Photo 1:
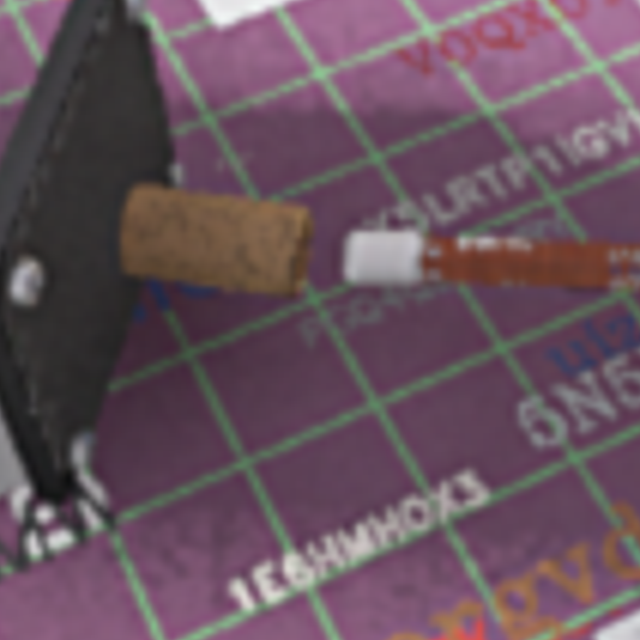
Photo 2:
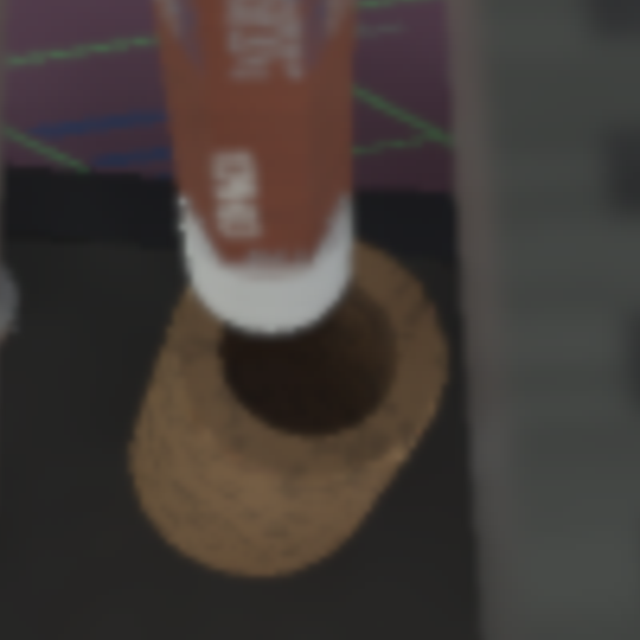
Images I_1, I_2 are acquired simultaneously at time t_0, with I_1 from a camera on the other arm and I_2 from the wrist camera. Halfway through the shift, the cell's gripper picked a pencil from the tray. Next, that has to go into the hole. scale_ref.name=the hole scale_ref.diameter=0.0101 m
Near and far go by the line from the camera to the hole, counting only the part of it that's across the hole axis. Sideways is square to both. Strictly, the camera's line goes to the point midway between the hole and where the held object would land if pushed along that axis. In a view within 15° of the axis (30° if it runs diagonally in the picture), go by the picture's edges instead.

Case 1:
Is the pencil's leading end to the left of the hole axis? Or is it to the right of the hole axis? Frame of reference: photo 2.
Left
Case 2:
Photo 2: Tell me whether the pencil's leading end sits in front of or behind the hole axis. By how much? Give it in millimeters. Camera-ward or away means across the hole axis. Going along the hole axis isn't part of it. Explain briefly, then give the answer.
Photo 2: leading end at [269, 261], hole at [308, 353]
Photo 1: leading end at [348, 256], hole at [303, 252]
Let g be the gap along the axis, d the offset away from photo 2's camera, and s the offset to the right in photo 2
s ≈ -4.1 mm
In photo 2 it looks 3.8 mm out along the axis: 0.27 g + 0.96 d + 0.04 s = 3.8
In photo 1 it looks 7.8 mm out along the axis: 0.98 g + 0.1 d - 0.16 s = 7.8
Solving: g = 7.1 mm, d = 2.1 mm
=> 2.1 mm behind
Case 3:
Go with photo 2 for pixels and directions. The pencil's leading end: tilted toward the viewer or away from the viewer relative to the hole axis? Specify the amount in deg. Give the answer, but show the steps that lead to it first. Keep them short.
Leading end at [269, 261]
30 mm back along its center line: [259, 95]
If it were straight, that would be at [337, 98]
The difference has a component of 26.6 px toward the viewer
At about 19.43 px/mm, that's 26.6 / 19.43 = 1.4 mm
Its tail end leans asin(1.4 / 30) = 3° that way, so its leading end points away from the viewer
=> 3° away
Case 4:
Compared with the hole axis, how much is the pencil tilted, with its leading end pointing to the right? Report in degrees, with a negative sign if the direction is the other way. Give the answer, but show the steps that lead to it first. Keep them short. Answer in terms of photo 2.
Leading end at [269, 261]
30 mm back along its center line: [259, 95]
If it were straight, that would be at [337, 98]
The difference has a component of 72.1 px to the left
At about 21.24 px/mm, that's 72.1 / 21.24 = 3.4 mm
Its tail end leans asin(3.4 / 30) = 7° that way, so its leading end points to the right
=> +7
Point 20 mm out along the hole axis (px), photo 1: [419, 268]
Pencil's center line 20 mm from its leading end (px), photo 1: [465, 260]
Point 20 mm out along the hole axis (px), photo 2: [354, 263]
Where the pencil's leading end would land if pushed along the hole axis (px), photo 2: [256, 292]
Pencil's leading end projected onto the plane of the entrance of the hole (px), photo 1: [308, 251]
